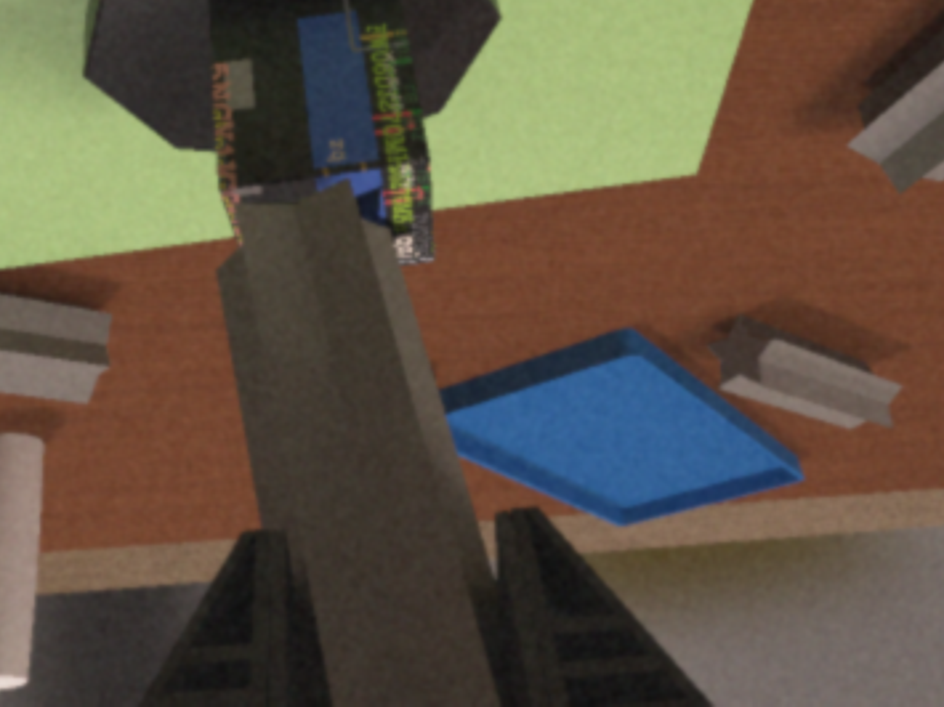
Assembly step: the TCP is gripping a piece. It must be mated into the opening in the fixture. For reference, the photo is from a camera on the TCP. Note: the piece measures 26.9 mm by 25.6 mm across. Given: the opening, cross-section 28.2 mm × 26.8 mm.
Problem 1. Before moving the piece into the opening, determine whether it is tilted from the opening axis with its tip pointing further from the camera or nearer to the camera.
Further

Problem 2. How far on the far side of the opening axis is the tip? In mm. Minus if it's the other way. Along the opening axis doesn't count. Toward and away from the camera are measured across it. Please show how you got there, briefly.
Tip at (299, 230), opening at (334, 228)
Gap along the axis ≈ 10.2 mm
Pushed straight in, it lands at (293, 171)
Its miss has a component of 61.0 px nearer to the camera
Scale that way ≈ 3.13 px/mm
Offset = 61.0 / 3.13 = 19.5 mm
Final answer: -19.5

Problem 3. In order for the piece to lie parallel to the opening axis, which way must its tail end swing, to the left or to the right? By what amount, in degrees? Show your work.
Tip at (299, 230)
50 mm back along its center line: (381, 575)
If it were straight, that would be at (334, 591)
The difference has a component of 49.3 px to the right
At about 8.27 px/mm, that's 49.3 / 8.27 = 6.0 mm
Its tail end leans asin(6.0 / 50) = 7° that way, so its tip points to the left
Final answer: Left, 7°

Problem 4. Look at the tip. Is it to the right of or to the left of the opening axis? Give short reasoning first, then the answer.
Tip at (299, 230), opening at (334, 228)
Gap along the axis ≈ 10.2 mm
Pushed straight in, it lands at (293, 171)
Its miss has a component of 34.6 px to the left
Scale that way ≈ 6.2 px/mm
Offset = 34.6 / 6.2 = 5.6 mm
Final answer: Left

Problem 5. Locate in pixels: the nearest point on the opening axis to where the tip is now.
(341, 284)
